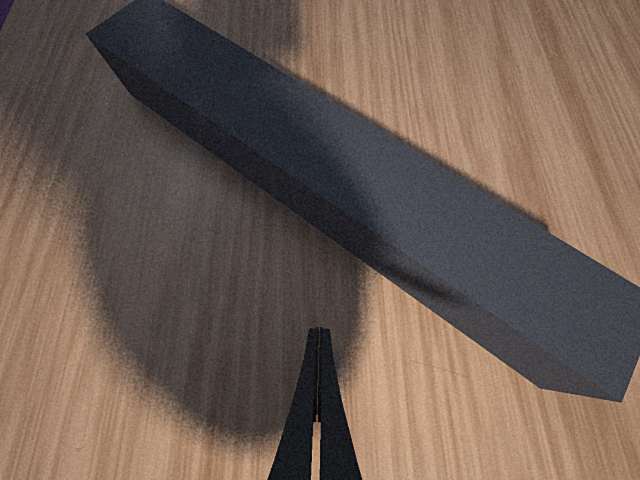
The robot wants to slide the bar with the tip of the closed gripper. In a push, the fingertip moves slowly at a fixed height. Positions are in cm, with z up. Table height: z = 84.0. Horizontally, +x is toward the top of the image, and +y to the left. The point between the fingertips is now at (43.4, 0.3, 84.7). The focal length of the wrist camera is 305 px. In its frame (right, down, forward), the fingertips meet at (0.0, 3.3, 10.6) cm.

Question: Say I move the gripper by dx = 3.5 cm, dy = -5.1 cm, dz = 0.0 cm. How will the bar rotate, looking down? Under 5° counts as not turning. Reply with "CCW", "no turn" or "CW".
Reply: CCW

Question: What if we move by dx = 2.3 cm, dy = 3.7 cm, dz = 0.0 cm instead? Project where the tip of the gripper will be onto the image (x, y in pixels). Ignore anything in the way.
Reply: (220, 270)

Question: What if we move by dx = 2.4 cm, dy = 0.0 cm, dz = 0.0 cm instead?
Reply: (319, 268)

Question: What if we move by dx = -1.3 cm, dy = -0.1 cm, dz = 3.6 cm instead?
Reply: (325, 386)
